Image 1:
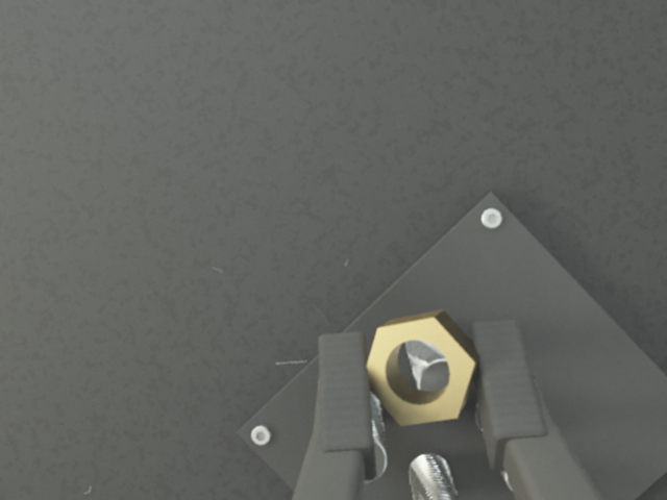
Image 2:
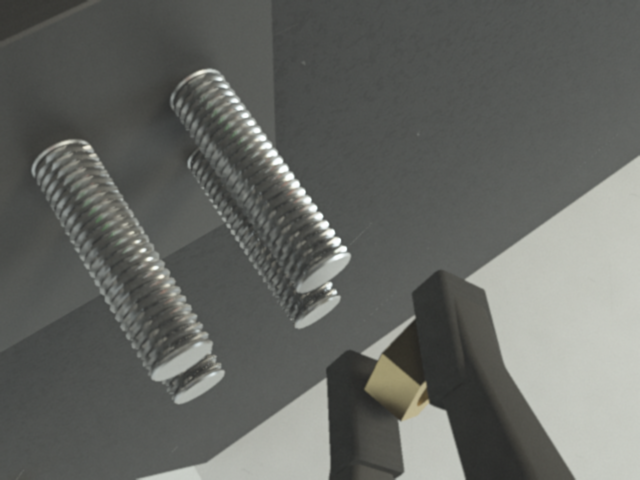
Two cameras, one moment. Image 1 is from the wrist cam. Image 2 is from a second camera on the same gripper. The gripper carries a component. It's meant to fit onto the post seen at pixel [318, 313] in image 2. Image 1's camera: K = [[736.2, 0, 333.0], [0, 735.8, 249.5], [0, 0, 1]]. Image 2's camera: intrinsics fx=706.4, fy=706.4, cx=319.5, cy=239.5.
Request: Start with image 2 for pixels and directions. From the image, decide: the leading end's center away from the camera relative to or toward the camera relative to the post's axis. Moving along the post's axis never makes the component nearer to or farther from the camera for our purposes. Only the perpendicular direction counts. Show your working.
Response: Image 2: leading end at (399, 351), post at (318, 313)
Image 1: leading end at (427, 360), post at (444, 384)
Let g be the gap along the axis, d the offset away from image 2's camera, and s the offset to the right in image 2
s ≈ 9.4 mm
In image 2 it looks 16.2 mm out along the axis: 0.98 g + 0.2 d - 0.01 s = 16.2
In image 1 it looks -1.1 mm across the axis (right is positive): 0.84 d - 0.55 s = -1.1
Solving: g = 15.6 mm, d = 4.8 mm
So: Away

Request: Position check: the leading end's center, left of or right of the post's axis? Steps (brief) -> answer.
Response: Leading end at (399, 351), post at (318, 313)
Gap along the axis ≈ 15.7 mm
Pushed straight on, it lands at (357, 291)
Its miss has a component of 43.7 px right
Scale that way ≈ 4.66 px/mm
Offset = 43.7 / 4.66 = 9.4 mm
So: Right

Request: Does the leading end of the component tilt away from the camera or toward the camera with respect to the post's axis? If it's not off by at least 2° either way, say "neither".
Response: Away

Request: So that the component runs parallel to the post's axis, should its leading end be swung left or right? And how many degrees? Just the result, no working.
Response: Right, 14°
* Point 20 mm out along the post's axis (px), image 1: (455, 411)
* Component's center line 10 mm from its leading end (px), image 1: (417, 372)
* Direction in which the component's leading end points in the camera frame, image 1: [0.32, -0.08, 0.94]
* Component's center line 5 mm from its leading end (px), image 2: (417, 366)
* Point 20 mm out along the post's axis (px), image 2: (373, 393)
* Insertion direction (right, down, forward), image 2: [-0.55, -0.78, 0.28]
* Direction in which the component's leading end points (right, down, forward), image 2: [-0.71, -0.57, 0.41]
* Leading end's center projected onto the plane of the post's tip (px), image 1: (421, 344)
